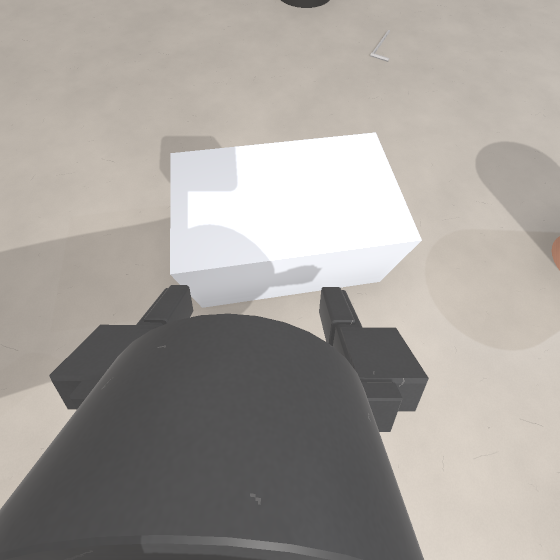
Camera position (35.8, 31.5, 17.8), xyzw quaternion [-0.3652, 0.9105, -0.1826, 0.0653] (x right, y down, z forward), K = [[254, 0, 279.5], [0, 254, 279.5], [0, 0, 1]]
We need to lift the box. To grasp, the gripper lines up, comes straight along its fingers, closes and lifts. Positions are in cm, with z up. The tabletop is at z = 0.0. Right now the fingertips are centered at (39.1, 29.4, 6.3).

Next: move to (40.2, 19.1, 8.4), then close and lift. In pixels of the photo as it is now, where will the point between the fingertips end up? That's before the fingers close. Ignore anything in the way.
(378, 136)

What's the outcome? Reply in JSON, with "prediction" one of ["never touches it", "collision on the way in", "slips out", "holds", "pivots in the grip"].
{"prediction": "never touches it"}

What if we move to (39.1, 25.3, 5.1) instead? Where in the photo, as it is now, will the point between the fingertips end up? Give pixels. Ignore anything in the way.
(309, 255)

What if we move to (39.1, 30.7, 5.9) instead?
(236, 321)

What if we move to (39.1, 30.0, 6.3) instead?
(247, 307)

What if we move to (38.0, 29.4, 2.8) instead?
(272, 329)
